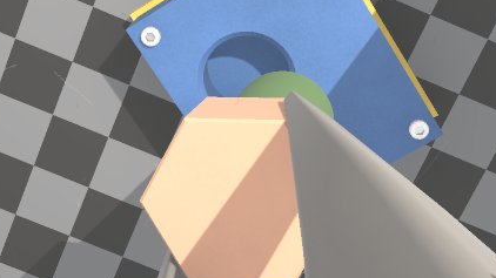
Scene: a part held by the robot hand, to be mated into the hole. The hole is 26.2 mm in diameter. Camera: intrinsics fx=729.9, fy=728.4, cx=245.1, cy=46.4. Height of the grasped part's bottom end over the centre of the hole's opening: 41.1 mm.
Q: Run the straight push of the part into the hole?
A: No. Swing the part's rear end 8.6° right and 4.7° away from the camera, pivoting on its tip. Move the part 10.5 mm left and 2.6 mm away from the camera. Then slide it straight in.
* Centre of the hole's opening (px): (246, 79)
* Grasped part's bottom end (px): (283, 120)
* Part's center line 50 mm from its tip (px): (245, 190)
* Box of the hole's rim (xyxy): [202, 37, 290, 120]
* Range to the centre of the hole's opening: 21.7 cm
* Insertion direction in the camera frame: [0.04, -0.24, 0.97]
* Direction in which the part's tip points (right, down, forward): [0.19, -0.15, 0.97]
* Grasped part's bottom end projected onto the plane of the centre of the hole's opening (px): (282, 73)
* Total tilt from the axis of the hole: 9.8°
